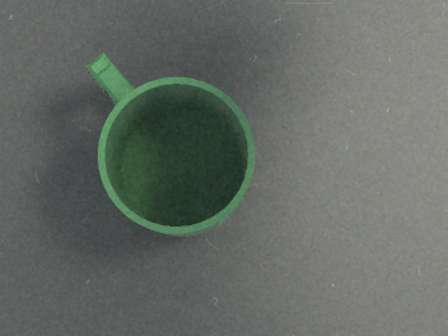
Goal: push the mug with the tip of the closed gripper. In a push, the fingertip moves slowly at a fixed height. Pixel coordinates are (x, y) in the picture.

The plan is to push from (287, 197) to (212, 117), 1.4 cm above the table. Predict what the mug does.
It slides, and turns counterclockwise by about 30° (seen from above).
